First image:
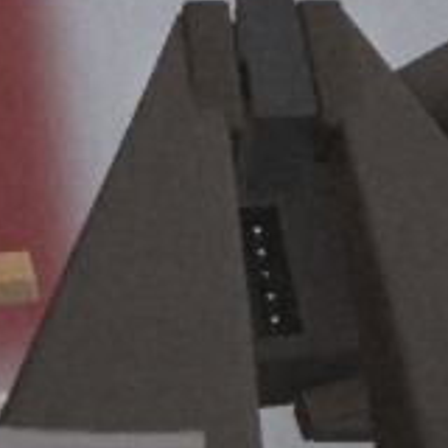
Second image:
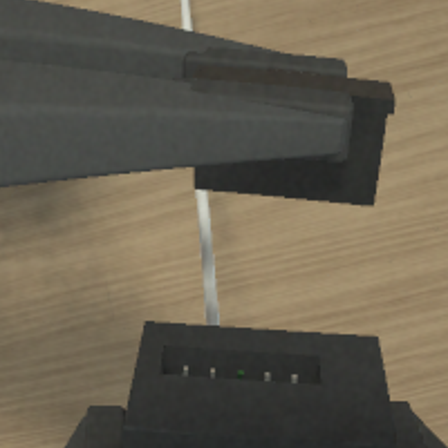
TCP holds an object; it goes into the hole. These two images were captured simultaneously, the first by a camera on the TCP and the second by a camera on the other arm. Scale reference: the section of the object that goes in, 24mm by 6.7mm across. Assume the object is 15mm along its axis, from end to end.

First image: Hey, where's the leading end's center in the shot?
(261, 124)
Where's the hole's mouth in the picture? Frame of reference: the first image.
(267, 268)
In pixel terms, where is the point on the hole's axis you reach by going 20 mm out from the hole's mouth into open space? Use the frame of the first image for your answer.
(283, 186)
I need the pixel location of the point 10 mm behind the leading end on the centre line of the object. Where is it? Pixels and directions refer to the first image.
(269, 70)
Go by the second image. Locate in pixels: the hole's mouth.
(241, 364)
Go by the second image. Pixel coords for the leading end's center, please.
(284, 187)
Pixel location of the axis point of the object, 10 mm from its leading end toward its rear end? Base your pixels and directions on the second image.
(290, 119)
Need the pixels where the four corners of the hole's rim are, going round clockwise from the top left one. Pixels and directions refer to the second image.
(164, 345), (318, 355), (321, 384), (159, 373)
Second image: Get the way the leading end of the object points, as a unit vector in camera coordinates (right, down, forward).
[0.01, 0.83, 0.55]
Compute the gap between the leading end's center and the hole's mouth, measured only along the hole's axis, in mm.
28.6
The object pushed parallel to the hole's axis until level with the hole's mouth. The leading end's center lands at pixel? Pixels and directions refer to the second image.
(267, 353)
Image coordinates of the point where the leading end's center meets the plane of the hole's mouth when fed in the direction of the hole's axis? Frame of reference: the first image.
(241, 249)
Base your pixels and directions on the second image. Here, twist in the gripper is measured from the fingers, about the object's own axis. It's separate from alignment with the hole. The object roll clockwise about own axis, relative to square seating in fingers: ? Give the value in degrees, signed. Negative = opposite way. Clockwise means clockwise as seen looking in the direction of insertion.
0.0
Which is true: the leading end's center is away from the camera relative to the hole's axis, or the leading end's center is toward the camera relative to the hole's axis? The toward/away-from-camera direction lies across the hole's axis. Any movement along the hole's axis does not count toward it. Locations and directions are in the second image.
Away
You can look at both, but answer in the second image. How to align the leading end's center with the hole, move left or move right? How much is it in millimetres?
3.8 mm left
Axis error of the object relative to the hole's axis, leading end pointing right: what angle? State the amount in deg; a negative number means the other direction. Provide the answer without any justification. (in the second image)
0.0
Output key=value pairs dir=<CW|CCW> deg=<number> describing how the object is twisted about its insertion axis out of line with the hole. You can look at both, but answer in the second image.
dir=CW deg=3.9
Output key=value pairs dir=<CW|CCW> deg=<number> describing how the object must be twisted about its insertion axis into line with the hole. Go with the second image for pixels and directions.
dir=CCW deg=3.9
